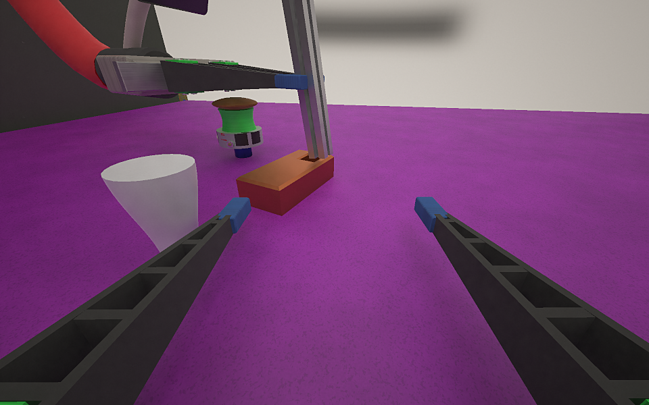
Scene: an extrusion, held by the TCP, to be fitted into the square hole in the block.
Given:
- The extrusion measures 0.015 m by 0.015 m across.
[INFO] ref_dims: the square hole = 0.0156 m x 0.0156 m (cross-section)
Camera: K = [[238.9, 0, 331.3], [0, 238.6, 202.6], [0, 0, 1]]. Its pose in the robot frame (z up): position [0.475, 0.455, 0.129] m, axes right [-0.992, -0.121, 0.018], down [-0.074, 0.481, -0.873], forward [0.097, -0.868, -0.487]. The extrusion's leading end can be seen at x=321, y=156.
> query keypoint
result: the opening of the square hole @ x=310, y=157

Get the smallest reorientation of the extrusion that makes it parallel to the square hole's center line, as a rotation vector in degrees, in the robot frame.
[-2, -9, 0]
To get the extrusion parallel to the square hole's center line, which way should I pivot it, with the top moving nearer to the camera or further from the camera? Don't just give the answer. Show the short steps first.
If it were straight, the extrusion would be seen about 72° from end-on
It's seen about 76° from end-on
Its top leans 76 - 72 = 4° further from the camera, so its tip points nearer to the camera
Answer: Nearer
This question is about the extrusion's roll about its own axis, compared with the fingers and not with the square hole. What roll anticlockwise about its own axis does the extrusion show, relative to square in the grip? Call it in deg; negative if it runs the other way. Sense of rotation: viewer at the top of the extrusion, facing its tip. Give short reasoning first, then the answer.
Across its tip, its midline runs from x=313, y=155 to x=329, y=156
Square in the fingers, that would run from x=313, y=155 to x=329, y=156
So it's rolled about 0°
Answer: 0
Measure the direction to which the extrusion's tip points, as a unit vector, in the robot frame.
[-0.15, 0.03, -0.99]
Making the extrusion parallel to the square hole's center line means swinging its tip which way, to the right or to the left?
Left
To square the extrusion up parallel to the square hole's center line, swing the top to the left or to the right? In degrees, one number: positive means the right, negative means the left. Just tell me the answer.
+8
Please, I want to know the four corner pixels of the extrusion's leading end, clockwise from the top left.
x=309, y=158, x=318, y=153, x=333, y=153, x=324, y=158
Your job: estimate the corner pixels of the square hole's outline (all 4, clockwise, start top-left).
x=298, y=158, x=307, y=153, x=322, y=156, x=313, y=161
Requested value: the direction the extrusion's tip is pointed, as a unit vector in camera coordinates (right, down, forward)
[0.13, 0.89, 0.44]
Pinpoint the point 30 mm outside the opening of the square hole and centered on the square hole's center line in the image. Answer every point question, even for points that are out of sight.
x=309, y=122
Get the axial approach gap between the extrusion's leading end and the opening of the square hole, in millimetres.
4.5
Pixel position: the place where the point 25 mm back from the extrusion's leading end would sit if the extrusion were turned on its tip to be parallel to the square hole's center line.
x=321, y=125
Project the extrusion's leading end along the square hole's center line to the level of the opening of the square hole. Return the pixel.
x=321, y=161
